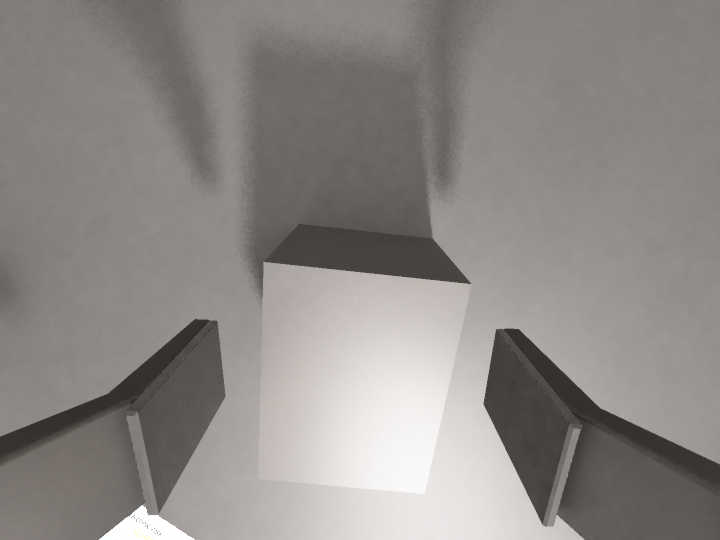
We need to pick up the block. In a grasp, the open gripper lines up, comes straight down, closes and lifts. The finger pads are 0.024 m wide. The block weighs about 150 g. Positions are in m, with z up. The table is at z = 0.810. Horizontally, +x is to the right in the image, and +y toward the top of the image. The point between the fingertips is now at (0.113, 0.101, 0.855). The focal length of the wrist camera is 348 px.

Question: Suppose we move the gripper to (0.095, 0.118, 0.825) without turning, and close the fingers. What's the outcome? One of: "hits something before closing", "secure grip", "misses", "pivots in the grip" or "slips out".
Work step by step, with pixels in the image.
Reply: Open fingertips: (198, 265) and (410, 271)
Their height above the table: 0.015 m
Way in: a finger hits the block at (439, 279).
Answer: hits something before closing

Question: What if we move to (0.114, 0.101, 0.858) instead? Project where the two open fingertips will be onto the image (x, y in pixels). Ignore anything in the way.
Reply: (222, 364) and (496, 373)
